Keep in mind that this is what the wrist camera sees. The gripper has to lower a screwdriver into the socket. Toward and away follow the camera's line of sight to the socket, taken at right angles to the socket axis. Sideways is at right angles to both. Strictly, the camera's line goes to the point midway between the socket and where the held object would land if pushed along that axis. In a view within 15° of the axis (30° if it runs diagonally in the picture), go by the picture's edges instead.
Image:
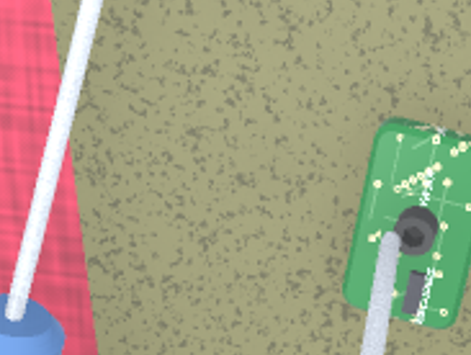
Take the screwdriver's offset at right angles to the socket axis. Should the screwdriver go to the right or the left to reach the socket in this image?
The right

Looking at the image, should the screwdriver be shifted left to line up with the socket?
No

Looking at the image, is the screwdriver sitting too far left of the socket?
Yes

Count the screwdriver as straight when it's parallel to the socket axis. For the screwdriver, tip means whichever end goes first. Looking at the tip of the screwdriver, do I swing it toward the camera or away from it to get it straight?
Toward

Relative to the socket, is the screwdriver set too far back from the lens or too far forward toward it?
Too far back from the lens, 1.8 mm.

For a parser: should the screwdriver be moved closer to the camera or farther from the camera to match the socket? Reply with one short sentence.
It should be moved closer to the camera.

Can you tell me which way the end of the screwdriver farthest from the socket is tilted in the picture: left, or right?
Right

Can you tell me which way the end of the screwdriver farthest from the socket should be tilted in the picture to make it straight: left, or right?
Left
